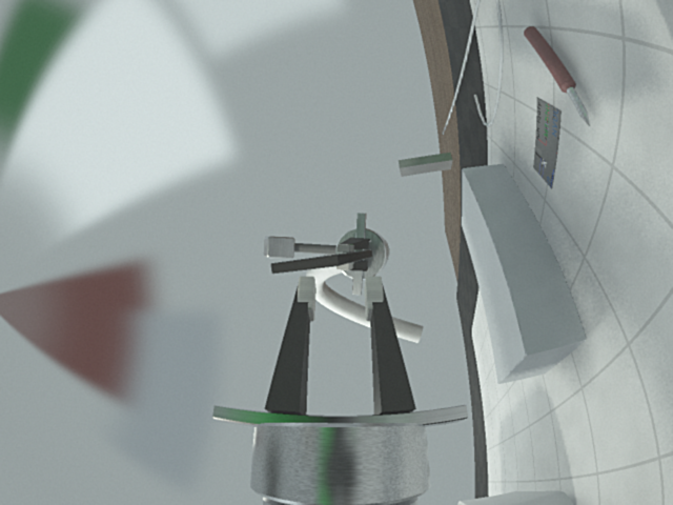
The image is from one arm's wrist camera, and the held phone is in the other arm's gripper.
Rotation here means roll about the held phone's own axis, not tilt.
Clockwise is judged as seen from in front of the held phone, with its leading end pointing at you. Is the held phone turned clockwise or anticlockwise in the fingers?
Anticlockwise
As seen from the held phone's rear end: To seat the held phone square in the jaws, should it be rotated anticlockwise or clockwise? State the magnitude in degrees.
Anticlockwise, 12 deg
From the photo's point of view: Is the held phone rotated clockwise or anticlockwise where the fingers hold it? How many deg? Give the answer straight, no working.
Anticlockwise, 12 deg
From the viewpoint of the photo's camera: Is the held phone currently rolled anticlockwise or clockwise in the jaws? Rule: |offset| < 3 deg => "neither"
Anticlockwise
